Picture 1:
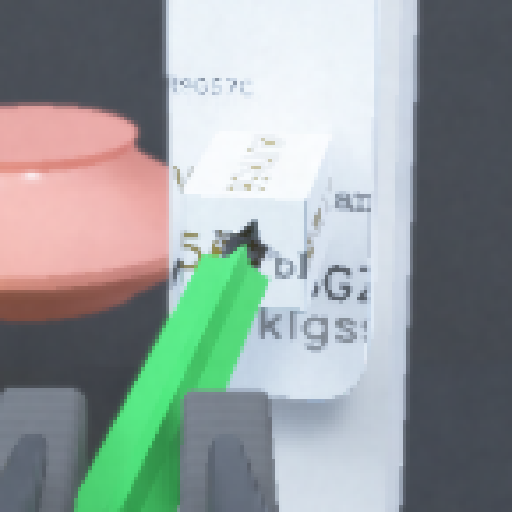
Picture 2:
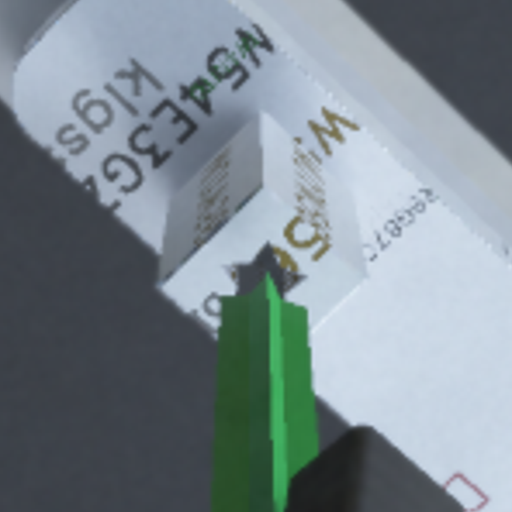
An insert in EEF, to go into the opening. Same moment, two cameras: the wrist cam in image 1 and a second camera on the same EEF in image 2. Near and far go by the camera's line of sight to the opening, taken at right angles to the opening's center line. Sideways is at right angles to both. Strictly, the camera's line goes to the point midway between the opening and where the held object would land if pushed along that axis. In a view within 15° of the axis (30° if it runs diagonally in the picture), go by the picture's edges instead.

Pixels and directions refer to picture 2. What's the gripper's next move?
It's lined up and straight, so slide it straight in.
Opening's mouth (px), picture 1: [243, 252]
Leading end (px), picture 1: [233, 276]
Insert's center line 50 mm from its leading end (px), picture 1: [145, 466]
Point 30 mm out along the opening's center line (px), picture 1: [200, 346]
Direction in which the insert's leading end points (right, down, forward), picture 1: [0.16, -0.25, 0.95]
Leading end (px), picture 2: [261, 315]
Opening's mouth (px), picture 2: [262, 284]
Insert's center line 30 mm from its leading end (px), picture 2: [264, 456]
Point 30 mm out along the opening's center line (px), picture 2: [264, 412]
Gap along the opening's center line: 0.008 m
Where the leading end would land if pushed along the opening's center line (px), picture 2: [261, 283]
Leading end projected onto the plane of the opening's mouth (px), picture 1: [244, 253]
